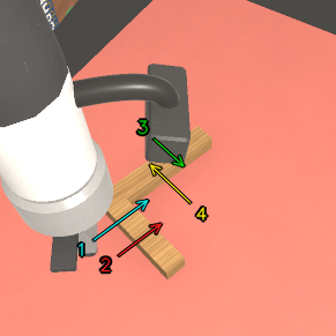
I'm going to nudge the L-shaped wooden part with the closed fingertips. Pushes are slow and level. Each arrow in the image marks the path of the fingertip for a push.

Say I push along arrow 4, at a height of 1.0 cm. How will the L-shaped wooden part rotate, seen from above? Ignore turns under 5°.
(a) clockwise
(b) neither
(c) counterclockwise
c
